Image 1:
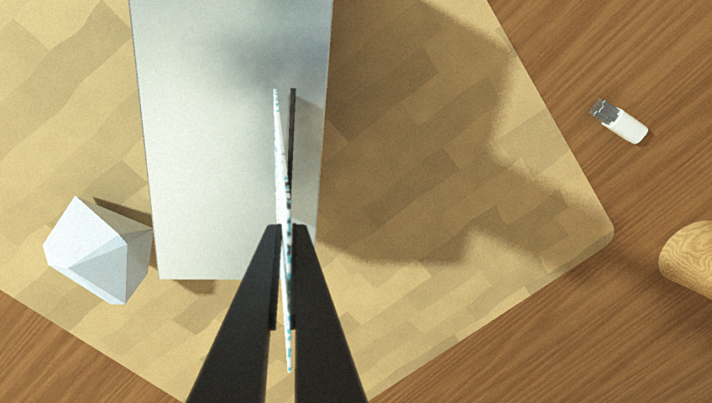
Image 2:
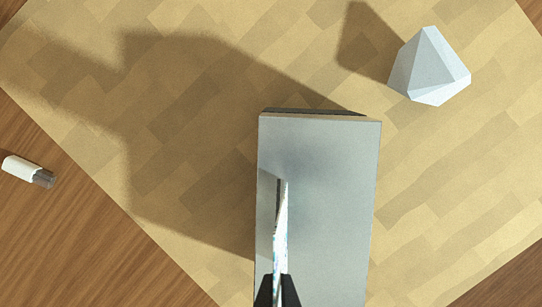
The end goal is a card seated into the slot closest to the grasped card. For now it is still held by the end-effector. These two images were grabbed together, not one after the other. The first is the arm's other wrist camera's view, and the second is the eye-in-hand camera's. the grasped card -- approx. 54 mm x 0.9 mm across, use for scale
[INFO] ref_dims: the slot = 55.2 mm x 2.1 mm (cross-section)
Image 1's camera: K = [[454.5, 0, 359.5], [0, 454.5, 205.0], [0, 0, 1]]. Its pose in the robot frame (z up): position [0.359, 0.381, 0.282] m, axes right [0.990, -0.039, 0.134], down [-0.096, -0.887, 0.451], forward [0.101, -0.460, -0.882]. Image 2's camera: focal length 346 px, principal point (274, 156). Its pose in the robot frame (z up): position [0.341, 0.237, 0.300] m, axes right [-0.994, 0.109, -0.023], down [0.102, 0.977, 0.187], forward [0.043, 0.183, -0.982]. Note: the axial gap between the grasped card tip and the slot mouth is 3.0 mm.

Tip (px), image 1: (276, 155)
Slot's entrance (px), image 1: (290, 155)
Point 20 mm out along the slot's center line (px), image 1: (290, 174)
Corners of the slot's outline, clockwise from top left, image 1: (290, 88), (295, 89), (290, 213), (285, 213)
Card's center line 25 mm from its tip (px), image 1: (278, 183)
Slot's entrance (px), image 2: (277, 223)
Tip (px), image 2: (286, 227)
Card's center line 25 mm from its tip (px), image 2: (284, 243)
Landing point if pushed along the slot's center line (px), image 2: (286, 225)
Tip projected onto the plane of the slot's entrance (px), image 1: (276, 152)

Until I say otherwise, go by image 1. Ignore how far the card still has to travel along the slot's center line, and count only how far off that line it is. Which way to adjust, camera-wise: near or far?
Far.

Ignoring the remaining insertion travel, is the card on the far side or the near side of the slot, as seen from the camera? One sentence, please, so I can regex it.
It is on the near side.

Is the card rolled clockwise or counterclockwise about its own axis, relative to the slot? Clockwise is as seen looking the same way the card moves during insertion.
Counterclockwise

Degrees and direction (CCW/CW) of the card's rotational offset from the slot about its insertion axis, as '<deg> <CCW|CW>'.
2 CCW

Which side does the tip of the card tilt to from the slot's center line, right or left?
Left

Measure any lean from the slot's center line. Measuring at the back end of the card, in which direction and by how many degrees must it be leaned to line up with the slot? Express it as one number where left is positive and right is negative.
+4°

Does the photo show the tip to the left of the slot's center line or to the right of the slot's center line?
Left

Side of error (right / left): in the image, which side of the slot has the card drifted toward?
Left

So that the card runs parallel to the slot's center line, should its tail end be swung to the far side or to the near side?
Near side
